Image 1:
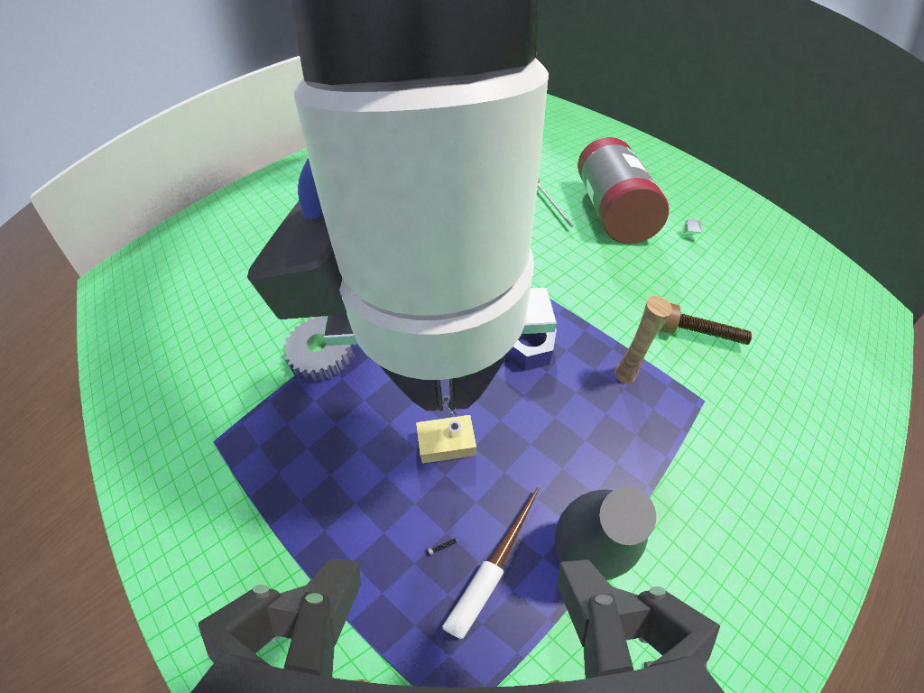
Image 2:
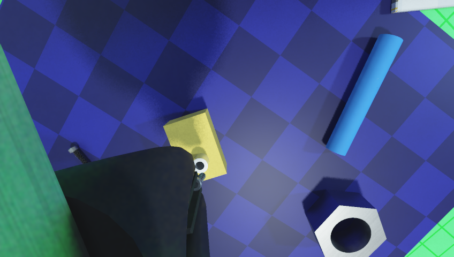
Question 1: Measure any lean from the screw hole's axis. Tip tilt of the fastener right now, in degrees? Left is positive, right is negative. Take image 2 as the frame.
-6.9°
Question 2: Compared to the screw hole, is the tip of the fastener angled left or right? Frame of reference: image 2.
Right.
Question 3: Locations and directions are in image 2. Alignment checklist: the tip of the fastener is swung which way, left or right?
right
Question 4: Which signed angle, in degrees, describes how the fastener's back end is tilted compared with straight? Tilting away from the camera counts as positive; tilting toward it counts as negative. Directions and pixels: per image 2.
-12.3°
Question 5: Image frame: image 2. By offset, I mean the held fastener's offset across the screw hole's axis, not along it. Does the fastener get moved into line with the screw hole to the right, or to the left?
left
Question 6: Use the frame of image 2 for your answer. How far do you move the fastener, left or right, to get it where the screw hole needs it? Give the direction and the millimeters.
2 mm left
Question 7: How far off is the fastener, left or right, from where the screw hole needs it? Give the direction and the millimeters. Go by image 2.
2 mm right
